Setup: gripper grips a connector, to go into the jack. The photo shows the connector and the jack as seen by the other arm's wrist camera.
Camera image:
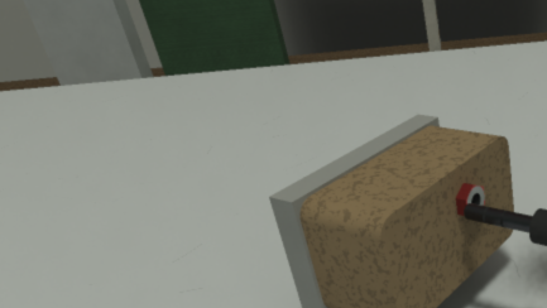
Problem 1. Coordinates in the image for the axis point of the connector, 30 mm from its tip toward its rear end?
[537, 225]

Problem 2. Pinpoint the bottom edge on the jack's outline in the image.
[474, 210]

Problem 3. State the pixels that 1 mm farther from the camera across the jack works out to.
1.3

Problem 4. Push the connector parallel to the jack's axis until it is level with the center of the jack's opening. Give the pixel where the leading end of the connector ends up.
[462, 209]

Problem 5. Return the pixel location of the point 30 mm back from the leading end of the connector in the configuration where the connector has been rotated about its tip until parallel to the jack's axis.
[537, 225]

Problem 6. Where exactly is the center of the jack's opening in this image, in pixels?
[475, 201]

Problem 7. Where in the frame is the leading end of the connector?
[466, 210]

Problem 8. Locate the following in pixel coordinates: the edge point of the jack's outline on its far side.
[480, 202]

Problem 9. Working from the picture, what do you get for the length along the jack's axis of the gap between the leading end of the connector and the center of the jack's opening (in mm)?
2.1 mm

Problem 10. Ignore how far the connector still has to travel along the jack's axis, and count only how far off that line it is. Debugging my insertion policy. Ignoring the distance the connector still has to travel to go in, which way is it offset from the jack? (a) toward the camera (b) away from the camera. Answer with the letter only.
a

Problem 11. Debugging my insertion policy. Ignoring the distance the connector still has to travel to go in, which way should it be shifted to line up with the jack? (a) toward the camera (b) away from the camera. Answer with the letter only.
b
